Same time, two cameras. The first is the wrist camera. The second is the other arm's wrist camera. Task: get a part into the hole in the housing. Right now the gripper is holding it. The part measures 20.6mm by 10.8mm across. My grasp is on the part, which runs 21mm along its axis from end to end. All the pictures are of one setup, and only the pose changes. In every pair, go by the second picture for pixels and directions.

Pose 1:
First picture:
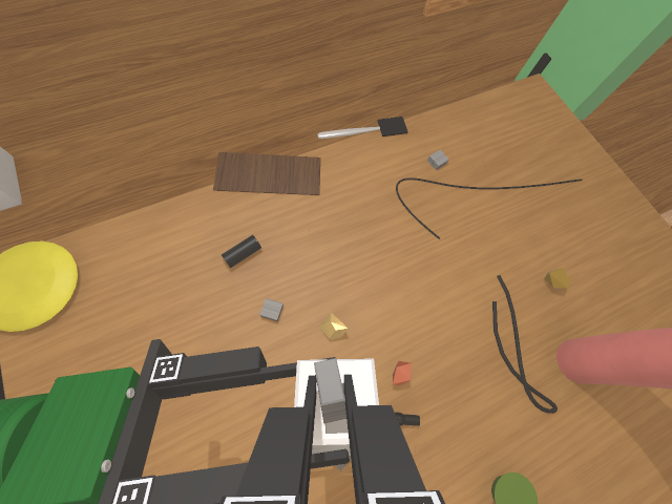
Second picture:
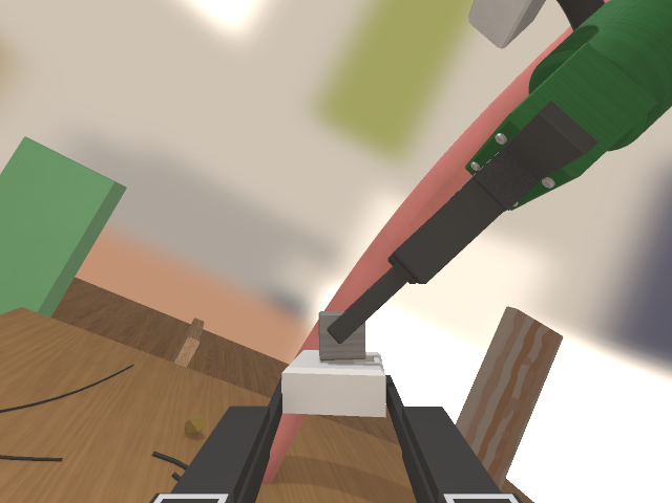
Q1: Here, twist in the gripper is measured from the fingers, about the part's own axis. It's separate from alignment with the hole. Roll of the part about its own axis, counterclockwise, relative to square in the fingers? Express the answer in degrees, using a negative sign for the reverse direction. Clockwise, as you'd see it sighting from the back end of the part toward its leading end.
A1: 10

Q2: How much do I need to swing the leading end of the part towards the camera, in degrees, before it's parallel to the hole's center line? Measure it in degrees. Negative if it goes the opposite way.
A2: 2

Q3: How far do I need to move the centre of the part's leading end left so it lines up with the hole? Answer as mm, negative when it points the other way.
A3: -3.0

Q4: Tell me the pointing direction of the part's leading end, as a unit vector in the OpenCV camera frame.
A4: [0.00, 1.00, -0.05]

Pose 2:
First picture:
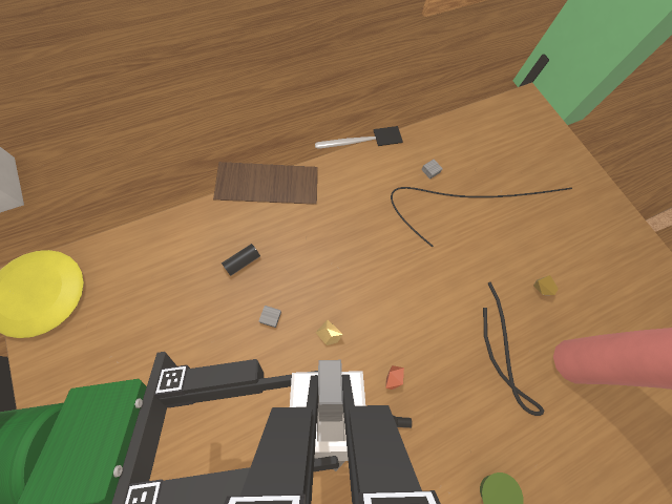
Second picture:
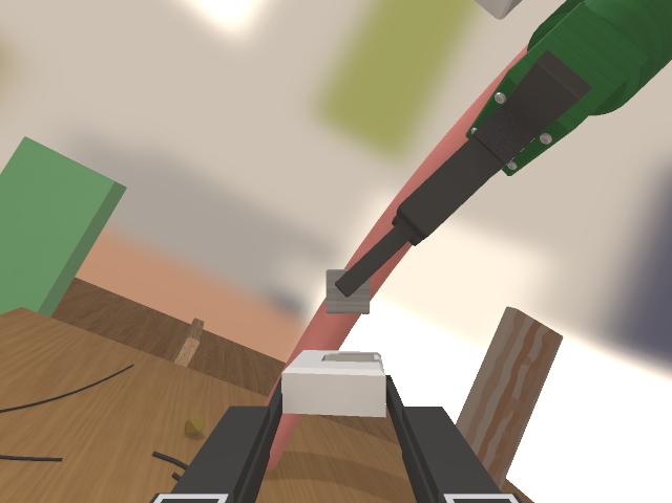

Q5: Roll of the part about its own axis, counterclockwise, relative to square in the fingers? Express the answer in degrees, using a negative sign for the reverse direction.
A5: 0

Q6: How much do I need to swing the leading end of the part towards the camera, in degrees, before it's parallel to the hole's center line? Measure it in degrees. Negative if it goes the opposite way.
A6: 0

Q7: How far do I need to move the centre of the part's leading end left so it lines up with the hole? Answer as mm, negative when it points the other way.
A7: 0.0

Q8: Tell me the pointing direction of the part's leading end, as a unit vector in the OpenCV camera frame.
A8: [-0.01, 1.00, -0.09]

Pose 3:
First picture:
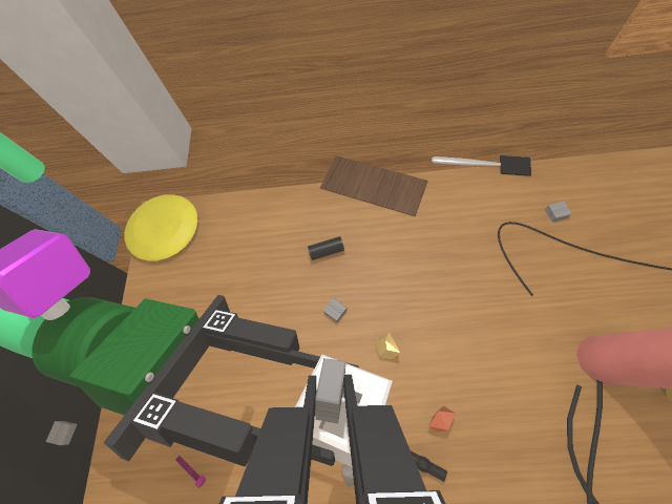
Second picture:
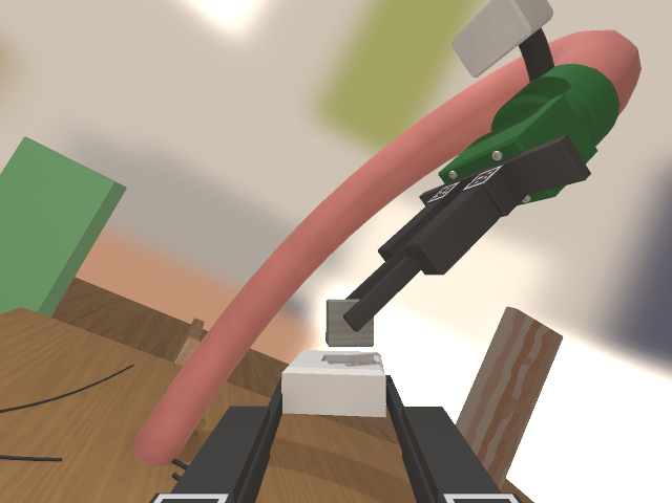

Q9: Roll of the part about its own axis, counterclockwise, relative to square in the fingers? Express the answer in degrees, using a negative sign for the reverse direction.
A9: -11

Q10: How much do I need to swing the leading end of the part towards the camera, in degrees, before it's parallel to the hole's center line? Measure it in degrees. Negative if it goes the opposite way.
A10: 0

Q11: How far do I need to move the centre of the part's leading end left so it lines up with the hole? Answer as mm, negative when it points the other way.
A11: 0.5

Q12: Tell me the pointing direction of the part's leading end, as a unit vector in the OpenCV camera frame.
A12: [-0.01, 1.00, -0.09]

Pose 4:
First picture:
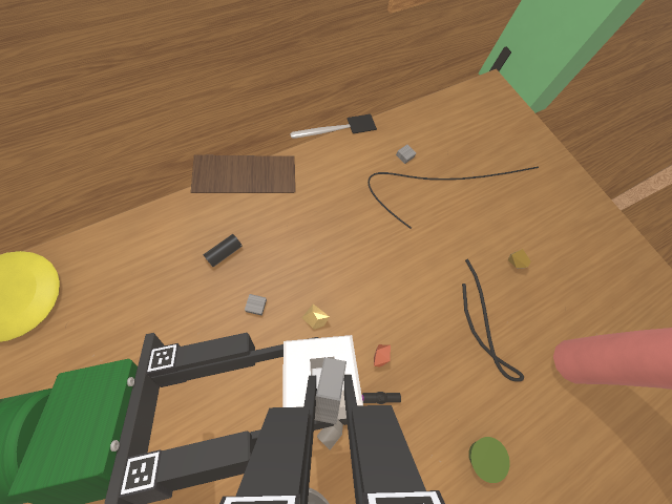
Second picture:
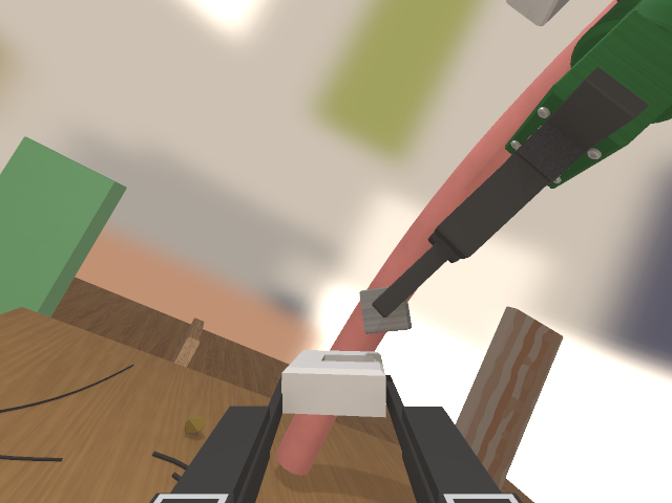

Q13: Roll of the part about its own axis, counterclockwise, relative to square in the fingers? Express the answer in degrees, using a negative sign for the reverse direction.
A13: -10

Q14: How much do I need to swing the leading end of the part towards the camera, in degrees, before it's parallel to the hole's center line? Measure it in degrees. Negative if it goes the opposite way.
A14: -6

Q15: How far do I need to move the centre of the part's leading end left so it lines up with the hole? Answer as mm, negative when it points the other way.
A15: 19.1

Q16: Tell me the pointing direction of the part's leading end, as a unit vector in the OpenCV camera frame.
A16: [0.12, 0.97, -0.20]

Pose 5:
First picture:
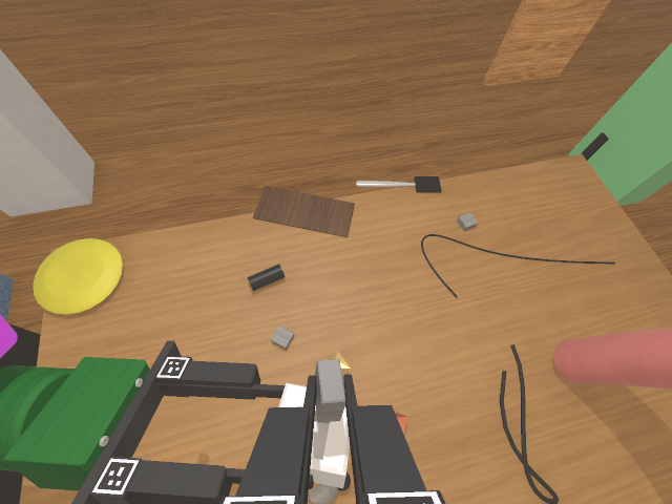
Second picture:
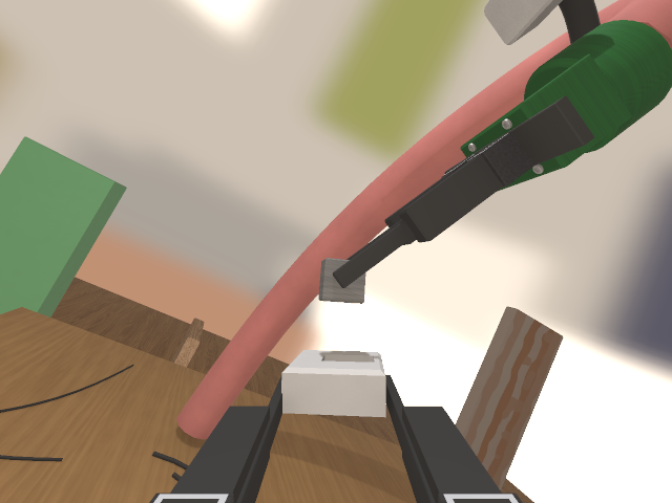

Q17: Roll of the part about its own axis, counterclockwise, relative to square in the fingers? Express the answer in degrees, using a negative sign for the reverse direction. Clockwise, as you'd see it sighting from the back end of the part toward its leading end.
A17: 7

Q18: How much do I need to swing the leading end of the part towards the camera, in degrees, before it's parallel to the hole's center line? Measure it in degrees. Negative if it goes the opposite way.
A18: -4

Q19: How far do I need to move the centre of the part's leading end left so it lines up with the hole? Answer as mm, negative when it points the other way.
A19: -3.8

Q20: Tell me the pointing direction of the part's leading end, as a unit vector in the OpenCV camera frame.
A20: [-0.07, 0.98, -0.16]

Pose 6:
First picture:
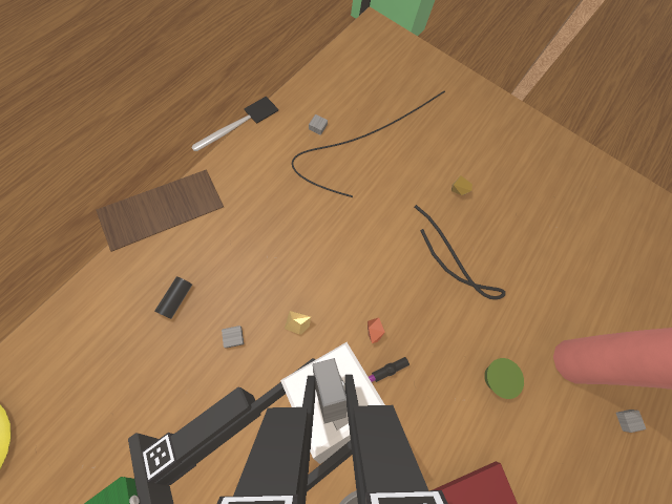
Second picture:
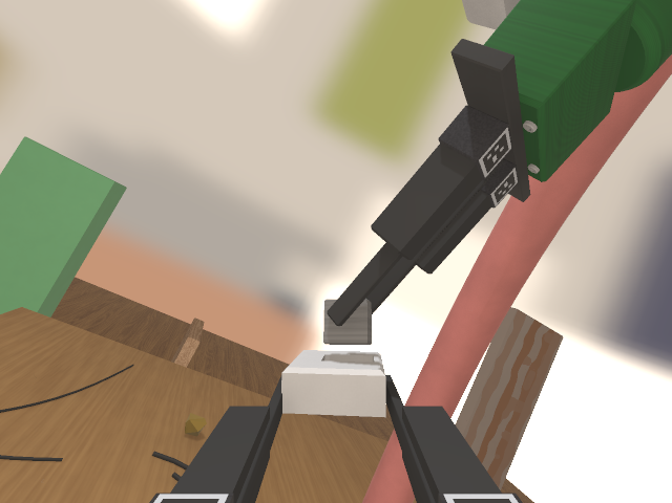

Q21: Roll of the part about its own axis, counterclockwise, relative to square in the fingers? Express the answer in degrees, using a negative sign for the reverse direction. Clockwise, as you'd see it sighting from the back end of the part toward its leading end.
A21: 15

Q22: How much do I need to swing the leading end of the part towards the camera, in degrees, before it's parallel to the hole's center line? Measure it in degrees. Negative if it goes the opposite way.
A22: -12

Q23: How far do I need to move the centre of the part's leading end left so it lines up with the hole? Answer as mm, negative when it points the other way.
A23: -0.1

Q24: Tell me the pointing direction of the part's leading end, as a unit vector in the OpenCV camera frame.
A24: [-0.01, 0.96, -0.29]
